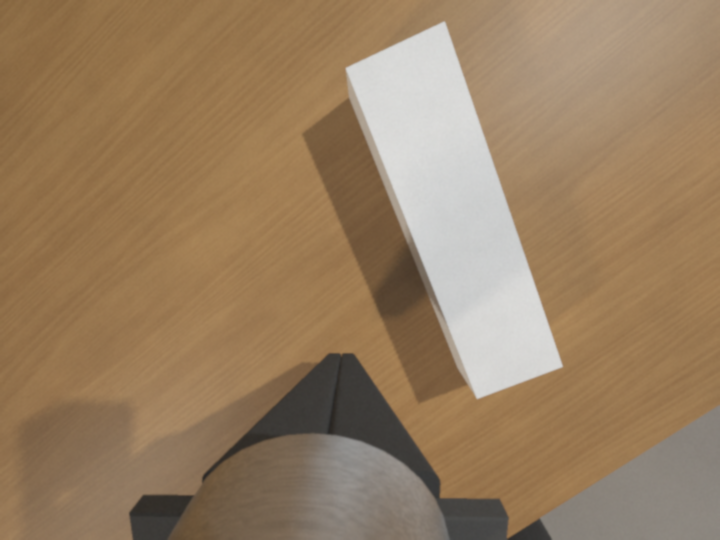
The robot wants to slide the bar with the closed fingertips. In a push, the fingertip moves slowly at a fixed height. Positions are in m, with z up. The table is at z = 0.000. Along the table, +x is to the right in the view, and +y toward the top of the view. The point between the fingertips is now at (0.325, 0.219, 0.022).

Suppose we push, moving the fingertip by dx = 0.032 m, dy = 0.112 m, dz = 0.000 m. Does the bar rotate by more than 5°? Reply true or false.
true

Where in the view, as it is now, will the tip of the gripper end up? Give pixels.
(411, 130)

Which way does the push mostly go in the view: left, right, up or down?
up

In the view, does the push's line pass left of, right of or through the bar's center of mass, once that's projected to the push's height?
Left of it

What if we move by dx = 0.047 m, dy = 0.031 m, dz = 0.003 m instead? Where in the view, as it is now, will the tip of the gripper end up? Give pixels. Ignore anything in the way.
(439, 309)

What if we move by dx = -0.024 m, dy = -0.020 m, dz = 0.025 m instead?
(282, 436)

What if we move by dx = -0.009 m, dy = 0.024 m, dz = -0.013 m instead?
(325, 312)

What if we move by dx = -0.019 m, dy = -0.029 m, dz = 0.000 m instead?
(305, 418)
